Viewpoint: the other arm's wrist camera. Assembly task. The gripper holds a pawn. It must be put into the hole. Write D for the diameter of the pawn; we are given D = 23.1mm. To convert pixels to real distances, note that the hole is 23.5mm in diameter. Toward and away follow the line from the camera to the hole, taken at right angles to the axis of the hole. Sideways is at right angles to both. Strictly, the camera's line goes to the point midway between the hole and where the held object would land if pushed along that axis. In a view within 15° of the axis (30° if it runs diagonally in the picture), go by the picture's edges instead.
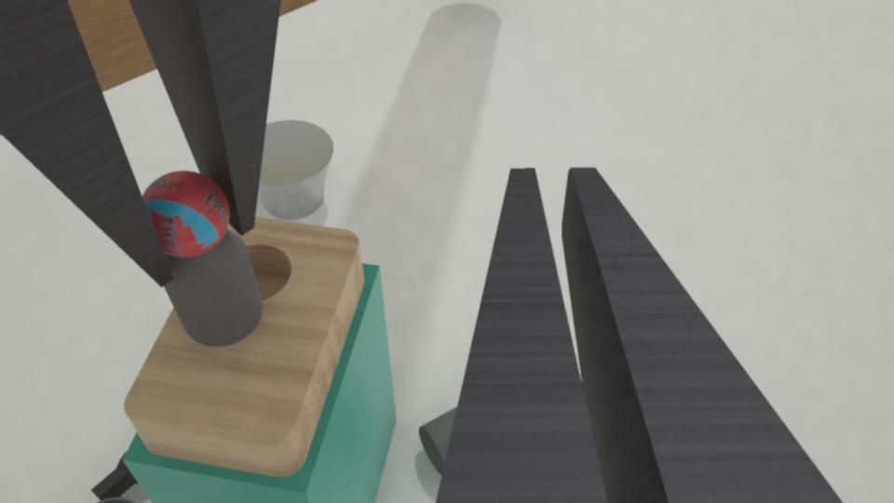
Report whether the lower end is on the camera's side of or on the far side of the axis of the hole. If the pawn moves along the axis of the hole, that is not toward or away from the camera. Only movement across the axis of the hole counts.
Camera's side
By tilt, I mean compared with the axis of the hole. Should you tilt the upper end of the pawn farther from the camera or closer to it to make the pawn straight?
farther
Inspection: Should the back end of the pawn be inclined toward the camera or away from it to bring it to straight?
The back end should be inclined 7.5° away from the camera.
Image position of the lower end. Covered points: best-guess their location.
(222, 311)
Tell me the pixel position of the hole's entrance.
(252, 272)
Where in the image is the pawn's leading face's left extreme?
(184, 324)
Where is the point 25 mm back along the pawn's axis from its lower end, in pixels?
(204, 264)
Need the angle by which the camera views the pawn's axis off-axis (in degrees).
32.6
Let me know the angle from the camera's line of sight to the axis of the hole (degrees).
42.0
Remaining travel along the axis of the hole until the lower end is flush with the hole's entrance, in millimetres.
2 mm
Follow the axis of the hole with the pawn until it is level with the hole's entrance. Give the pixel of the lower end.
(224, 315)
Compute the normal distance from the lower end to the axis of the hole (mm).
17
